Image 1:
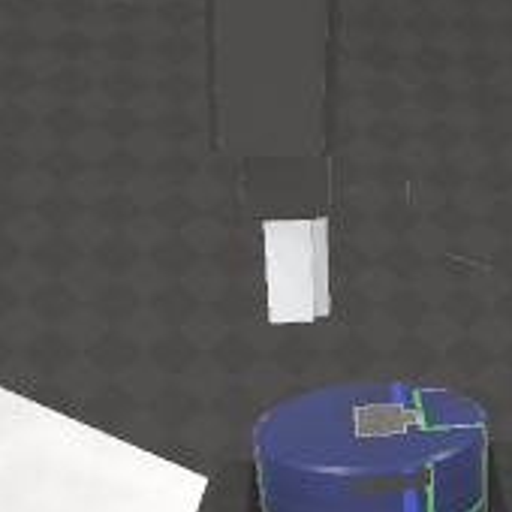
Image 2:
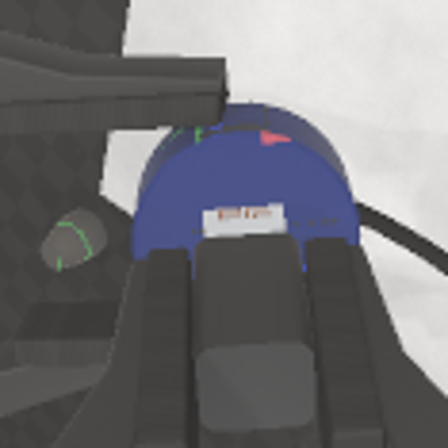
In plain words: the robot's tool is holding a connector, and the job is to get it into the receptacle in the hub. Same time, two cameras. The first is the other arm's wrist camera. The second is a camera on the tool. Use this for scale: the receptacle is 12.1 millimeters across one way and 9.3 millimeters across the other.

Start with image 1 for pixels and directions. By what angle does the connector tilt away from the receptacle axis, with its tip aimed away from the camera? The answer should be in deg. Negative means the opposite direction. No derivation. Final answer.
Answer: 0
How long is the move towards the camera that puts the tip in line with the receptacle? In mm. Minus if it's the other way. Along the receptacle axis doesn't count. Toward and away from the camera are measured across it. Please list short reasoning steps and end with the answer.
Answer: Image 1: tip at [293, 312], receptacle at [379, 419]
Image 2: tip at [244, 227], receptacle at [247, 254]
Let g be the gap along the axis, d the offset away from image 1's camera, and s the offset to the right in image 1
s ≈ -12.2 mm
In image 1 it looks 17.2 mm out along the axis: 0.93 g + 0.37 d + 0.02 s = 17.2
In image 2 it looks -0.1 mm across the axis (right is positive): 1.0 d + 0.03 s = -0.1
Solving: g = 18.7 mm, d = 0.3 mm
So: 0.3
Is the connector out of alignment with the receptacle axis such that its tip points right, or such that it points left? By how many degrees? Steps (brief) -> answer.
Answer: Tip at [293, 312]
20 mm back along its center line: [287, 175]
If it were straight, that would be at [279, 176]
The difference has a component of 7.3 px right
At about 6.91 px/mm, that's 7.3 / 6.91 = 1.1 mm
Its tail end leans asin(1.1 / 20) = 3° that way, so its tip points left
So: left, 3 deg
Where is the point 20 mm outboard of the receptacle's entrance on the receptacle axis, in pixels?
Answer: [372, 297]
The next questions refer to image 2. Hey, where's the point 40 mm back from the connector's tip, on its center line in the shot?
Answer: [254, 366]
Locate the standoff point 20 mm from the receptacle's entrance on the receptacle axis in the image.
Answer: [250, 305]
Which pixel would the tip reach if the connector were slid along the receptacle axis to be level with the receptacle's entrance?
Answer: [241, 184]
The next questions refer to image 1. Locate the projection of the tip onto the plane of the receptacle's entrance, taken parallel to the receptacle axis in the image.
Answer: [304, 425]
